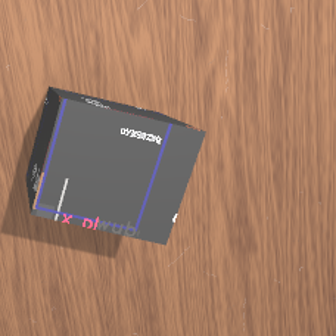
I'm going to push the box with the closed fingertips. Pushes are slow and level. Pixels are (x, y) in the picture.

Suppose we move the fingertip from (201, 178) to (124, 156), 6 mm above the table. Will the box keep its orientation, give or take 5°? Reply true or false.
true

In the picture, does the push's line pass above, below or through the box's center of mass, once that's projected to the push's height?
Through it

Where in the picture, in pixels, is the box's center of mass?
(101, 158)
